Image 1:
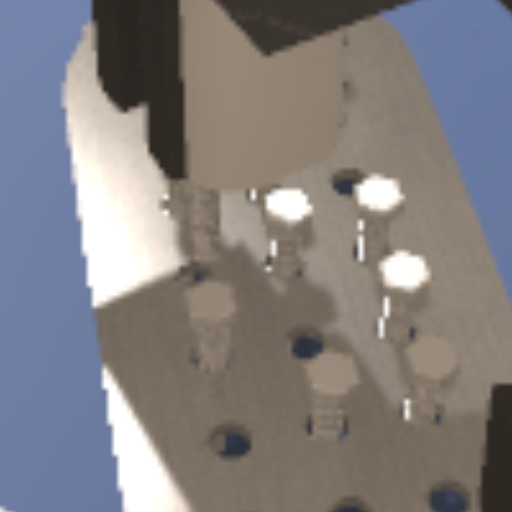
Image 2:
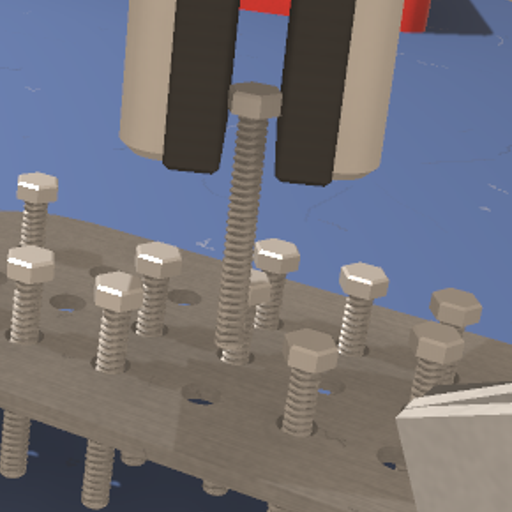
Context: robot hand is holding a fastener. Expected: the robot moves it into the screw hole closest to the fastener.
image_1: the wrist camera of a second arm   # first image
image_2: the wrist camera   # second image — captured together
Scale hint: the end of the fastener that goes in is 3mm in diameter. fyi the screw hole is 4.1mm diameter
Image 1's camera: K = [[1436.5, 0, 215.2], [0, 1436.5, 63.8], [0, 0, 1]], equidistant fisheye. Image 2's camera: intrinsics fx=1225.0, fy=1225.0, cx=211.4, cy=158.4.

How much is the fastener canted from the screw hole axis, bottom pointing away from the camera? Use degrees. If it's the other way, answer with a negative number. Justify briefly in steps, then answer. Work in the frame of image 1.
If it were straight, the fastener would be seen about 39° from end-on
It's seen about 41° from end-on
Its rear end leans 41 - 39 = 2° away from the camera, so its bottom points towards the camera
Answer: -2
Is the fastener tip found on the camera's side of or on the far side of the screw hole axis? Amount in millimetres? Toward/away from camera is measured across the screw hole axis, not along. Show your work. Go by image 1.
Image 1: bottom at (205, 253), screw hole at (195, 277)
Image 2: bottom at (228, 343), screw hole at (201, 393)
Let g be the gap along the axis, d the offset away from image 1's camera, and s the offset to the right in image 1
s ≈ 1.1 mm
In image 1 it looks 2.4 mm out along the axis: 0.62 g + 0.78 d = 2.4
In image 2 it looks 1.9 mm across the axis (right is positive): -0.89 d + 0.46 s = 1.9
Solving: g = 5.8 mm, d = -1.6 mm
Answer: 1.6 mm to the camera's side
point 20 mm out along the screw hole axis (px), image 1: (192, 142)
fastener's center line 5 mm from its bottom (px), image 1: (204, 218)
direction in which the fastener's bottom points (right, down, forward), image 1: [0.01, 0.75, 0.66]
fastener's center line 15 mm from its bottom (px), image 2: (244, 200)
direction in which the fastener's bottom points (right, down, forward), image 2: [-0.09, 0.94, 0.32]
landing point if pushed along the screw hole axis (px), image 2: (220, 395)
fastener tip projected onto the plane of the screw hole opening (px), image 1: (206, 289)
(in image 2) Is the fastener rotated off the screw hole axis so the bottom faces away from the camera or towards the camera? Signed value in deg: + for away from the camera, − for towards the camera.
0
